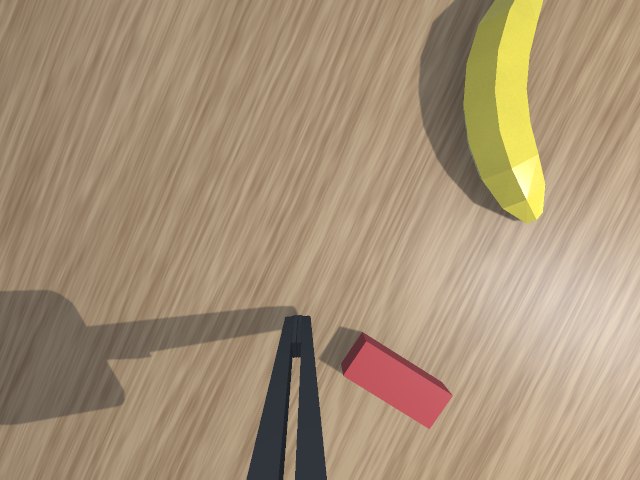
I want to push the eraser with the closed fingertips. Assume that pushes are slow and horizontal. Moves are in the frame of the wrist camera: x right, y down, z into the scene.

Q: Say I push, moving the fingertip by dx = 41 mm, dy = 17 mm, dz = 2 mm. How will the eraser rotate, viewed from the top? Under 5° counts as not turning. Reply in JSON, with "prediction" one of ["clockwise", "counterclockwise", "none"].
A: {"prediction": "clockwise"}

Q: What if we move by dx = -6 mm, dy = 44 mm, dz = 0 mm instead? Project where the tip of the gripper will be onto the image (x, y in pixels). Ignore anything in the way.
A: (287, 409)

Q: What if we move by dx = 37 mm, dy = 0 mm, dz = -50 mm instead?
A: (400, 370)
